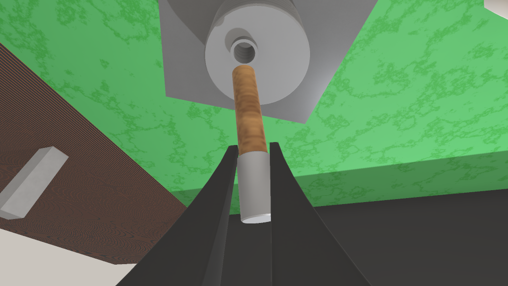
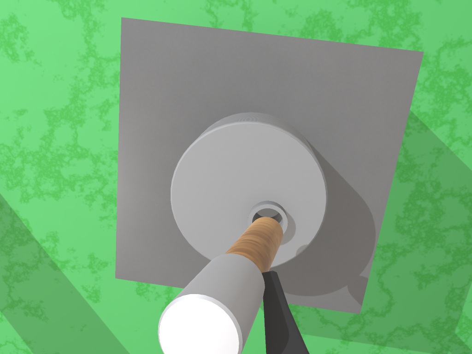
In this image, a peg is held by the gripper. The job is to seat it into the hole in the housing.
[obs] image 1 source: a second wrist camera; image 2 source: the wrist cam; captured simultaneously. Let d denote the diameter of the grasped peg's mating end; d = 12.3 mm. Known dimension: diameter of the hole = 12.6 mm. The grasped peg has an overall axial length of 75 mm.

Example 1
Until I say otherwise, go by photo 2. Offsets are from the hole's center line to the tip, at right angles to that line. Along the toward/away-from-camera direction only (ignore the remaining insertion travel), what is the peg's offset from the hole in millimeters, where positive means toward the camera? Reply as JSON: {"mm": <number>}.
{"mm": 3.0}
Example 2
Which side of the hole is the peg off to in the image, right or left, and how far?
Left, 0.6 mm
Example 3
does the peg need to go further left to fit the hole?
no
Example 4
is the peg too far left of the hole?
yes
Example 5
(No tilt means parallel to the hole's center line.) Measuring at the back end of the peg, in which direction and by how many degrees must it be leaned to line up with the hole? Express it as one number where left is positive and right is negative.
-8°
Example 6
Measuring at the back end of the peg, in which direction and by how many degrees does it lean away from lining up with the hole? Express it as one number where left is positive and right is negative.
+8°
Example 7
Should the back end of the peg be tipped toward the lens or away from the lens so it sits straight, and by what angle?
Away from the lens, 11°
